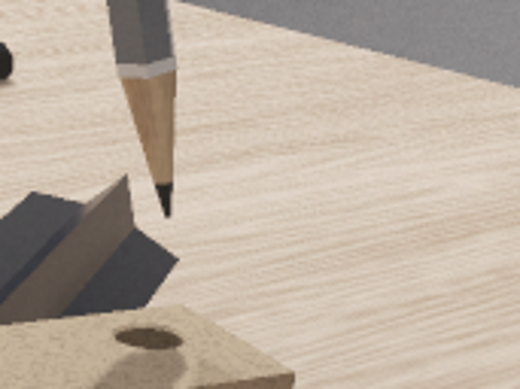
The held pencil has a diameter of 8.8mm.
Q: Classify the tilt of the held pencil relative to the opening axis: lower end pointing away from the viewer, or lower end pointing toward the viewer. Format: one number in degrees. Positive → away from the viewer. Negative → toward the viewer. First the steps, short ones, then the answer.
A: If it were straight, the held pencil would be seen about 74° from end-on
It's seen about 67° from end-on
Its top leans 74 - 67 = 7° toward the viewer, so its lower end points away from the viewer
=> 7

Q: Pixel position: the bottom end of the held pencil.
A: (168, 216)

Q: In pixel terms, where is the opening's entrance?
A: (149, 336)

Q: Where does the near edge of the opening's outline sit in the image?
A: (148, 347)

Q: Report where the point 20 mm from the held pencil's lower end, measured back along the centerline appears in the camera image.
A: (147, 72)

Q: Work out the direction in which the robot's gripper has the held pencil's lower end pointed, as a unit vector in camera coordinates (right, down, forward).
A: [0.11, 0.90, 0.42]

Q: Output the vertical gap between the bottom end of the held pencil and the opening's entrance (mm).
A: 16.9 mm

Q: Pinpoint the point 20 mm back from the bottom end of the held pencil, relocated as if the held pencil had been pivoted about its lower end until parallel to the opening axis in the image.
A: (180, 67)

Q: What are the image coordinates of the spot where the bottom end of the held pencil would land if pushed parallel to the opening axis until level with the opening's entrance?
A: (158, 337)

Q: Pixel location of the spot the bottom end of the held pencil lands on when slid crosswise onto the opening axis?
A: (159, 215)
